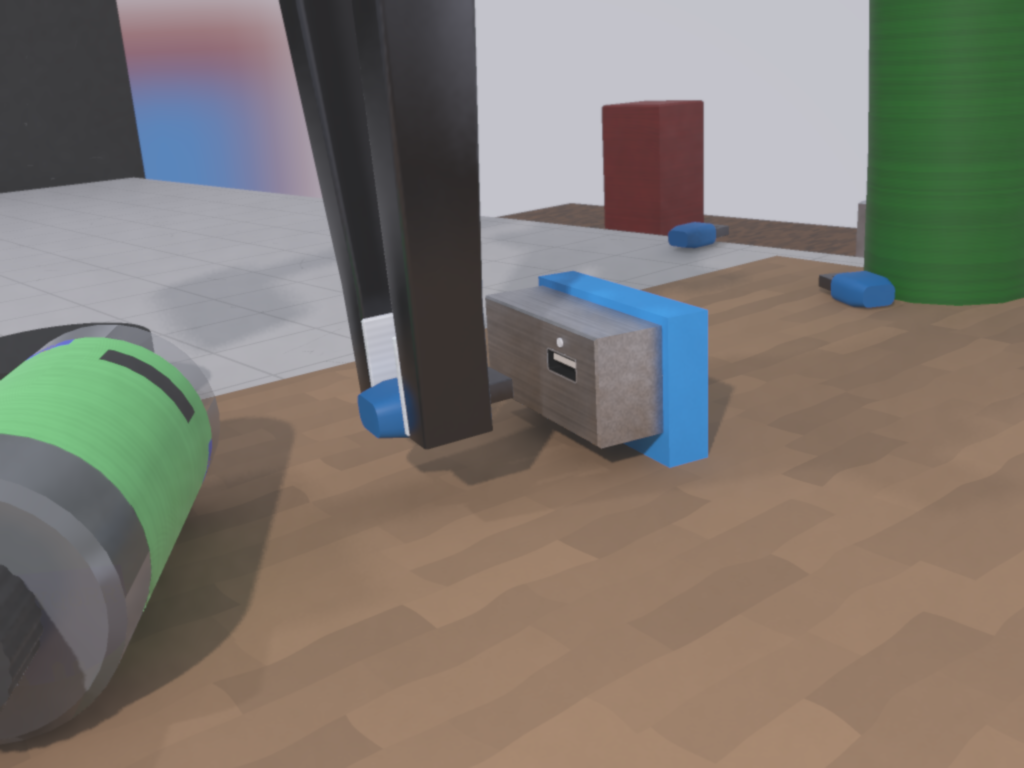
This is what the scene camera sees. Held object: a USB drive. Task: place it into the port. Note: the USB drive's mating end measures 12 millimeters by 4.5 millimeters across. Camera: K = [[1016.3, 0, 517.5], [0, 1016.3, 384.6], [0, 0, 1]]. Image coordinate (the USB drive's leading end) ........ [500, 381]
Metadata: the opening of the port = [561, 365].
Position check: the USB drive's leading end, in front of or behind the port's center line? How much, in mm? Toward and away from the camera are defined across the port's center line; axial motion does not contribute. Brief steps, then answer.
Tip at [500, 381], port at [561, 365]
Gap along the axis ≈ 15.6 mm
Pushed straight in, it lands at [562, 368]
Its miss has a component of 0.1 px toward the viewer
Scale that way ≈ 2.1 px/mm
Offset = 0.1 / 2.1 = 0.0 mm
So: 0.0 mm
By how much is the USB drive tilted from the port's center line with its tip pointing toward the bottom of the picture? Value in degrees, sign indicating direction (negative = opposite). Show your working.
Tip at [500, 381]
30 mm back along its center line: [371, 415]
If it were straight, that would be at [370, 408]
The difference has a component of 6.6 px toward the bottom of the picture
At about 4.87 px/mm, that's 6.6 / 4.87 = 1.4 mm
Its rear end leans asin(1.4 / 30) = 3° that way, so its tip points toward the top of the picture
So: -3
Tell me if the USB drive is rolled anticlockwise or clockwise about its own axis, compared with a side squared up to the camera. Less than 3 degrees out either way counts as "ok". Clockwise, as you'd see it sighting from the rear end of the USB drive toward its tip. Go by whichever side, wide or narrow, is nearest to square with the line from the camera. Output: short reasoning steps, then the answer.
Across its tip, its midline runs from [499, 371] to [501, 391]
Square to the camera, that would run from [497, 371] to [503, 391]
So it's rolled about 20° clockwise
So: clockwise
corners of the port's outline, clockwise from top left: [547, 348], [575, 360], [576, 382], [548, 369]
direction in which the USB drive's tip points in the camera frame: [0.88, -0.23, 0.42]
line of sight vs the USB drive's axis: 66 degrees
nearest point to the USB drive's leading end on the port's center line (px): [499, 378]
